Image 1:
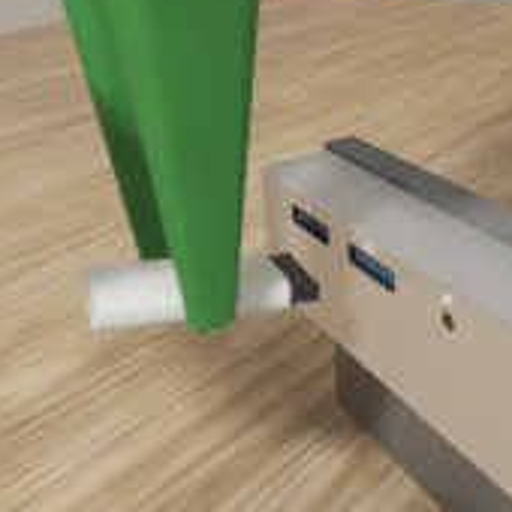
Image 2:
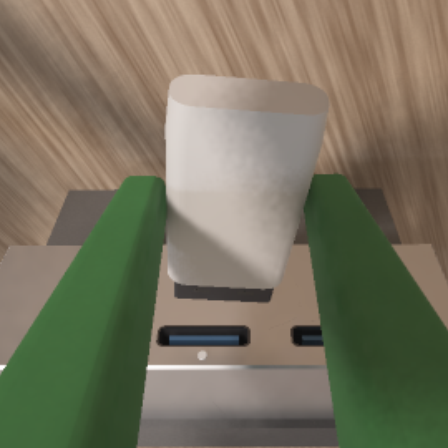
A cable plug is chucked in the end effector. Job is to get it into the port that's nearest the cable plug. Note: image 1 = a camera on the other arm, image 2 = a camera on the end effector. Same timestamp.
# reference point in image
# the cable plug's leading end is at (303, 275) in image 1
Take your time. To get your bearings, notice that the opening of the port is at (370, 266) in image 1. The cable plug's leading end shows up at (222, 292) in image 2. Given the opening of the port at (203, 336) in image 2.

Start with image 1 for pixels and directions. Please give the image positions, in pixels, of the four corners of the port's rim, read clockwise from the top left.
(348, 242), (393, 274), (394, 292), (348, 260)
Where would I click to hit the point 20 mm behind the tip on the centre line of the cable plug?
(220, 285)
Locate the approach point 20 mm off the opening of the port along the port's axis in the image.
(294, 289)
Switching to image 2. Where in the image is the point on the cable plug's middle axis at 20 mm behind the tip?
(231, 230)
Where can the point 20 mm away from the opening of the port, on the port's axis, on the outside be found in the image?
(198, 276)
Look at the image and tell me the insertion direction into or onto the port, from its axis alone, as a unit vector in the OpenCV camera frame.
[0.01, 0.76, 0.65]
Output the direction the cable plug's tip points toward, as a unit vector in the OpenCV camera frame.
[-0.09, 0.66, 0.75]
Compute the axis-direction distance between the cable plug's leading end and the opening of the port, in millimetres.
15
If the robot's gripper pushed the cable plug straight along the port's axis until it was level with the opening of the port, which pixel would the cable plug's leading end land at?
(224, 336)
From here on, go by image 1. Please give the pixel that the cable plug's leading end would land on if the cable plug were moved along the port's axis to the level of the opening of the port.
(359, 259)
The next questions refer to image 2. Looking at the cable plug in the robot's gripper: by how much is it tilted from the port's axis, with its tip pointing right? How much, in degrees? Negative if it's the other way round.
-5
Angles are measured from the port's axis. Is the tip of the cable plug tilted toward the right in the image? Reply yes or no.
no
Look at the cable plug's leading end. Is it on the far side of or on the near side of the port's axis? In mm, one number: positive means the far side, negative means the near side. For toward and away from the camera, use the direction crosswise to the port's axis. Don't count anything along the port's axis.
-1
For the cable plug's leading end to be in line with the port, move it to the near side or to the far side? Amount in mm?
1 mm to the far side
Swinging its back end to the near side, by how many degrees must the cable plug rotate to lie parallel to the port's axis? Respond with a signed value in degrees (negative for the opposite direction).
-8
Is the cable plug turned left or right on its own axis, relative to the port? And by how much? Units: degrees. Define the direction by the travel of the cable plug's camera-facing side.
1° right
